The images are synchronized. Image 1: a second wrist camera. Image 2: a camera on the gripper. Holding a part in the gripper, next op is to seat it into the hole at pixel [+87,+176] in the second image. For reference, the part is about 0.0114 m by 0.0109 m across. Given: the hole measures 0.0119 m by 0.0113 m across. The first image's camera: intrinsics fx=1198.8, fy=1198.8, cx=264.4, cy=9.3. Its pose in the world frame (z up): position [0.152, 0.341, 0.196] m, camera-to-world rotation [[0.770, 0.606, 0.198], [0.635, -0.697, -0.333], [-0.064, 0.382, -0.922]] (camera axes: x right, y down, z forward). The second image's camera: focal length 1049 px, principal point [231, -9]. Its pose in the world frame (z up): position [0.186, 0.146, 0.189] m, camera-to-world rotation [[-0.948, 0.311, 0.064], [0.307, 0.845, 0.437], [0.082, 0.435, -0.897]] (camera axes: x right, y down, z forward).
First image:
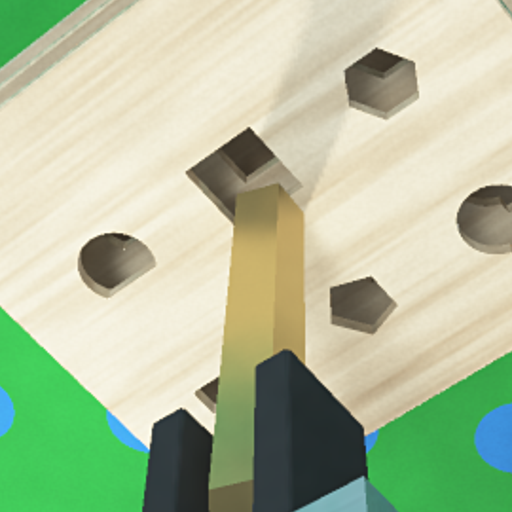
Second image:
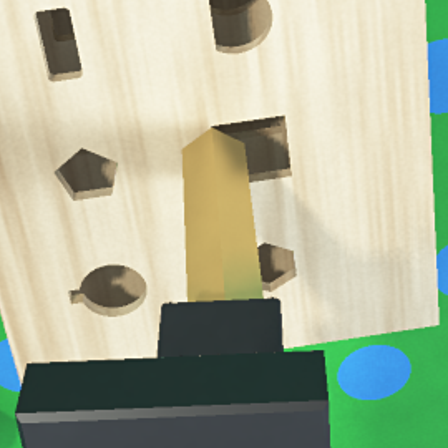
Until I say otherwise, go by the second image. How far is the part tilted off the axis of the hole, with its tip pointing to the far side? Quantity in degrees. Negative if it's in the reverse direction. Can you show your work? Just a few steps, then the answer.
If it were straight, the part would be seen about 35° from end-on
It's seen about 36° from end-on
Its tail end leans 36 - 35 = 1° to the far side, so its tip points to the near side
So: -1

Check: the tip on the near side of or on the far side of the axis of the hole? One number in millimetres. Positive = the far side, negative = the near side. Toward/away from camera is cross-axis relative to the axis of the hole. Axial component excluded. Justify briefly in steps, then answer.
The second image: tip at [213, 154], hole at [87, 176]
The first image: tip at [267, 213], hole at [360, 305]
Let g be the gap along the axis, d the offset away from the second image's camera, and s the offset to the right in the second image
s ≈ 23.1 mm
In the second image it looks -4.9 mm out along the axis: 0.58 g + 0.81 d - 0.08 s = -4.9
In the first image it looks -14.5 mm out along the axis: 0.59 g - 0.39 d - 0.7 s = -14.5
Solving: g = 0.2 mm, d = -3.9 mm
So: -3.9

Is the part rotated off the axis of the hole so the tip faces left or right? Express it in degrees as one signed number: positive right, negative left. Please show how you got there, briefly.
Tip at [213, 154]
30 mm back along its center line: [223, 268]
If it were straight, that would be at [226, 263]
The difference has a component of 3.5 px left
At about 6.33 px/mm, that's 3.5 / 6.33 = 0.6 mm
Its tail end leans asin(0.6 / 30) = 1° that way, so its tip points right
So: 1

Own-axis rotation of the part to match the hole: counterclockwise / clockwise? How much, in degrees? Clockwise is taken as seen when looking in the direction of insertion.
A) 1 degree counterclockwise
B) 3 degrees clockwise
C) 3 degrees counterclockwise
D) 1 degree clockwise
C

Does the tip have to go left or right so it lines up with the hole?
left

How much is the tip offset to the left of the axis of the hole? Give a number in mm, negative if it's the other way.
-23.1
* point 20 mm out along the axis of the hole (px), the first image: [361, 386]
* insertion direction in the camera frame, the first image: [0.06, -0.38, 0.92]
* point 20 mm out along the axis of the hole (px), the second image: [82, 247]
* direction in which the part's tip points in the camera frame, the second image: [-0.06, -0.46, 0.88]
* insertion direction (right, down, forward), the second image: [-0.08, -0.43, 0.90]
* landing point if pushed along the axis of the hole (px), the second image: [213, 153]
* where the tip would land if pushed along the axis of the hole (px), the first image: [267, 212]
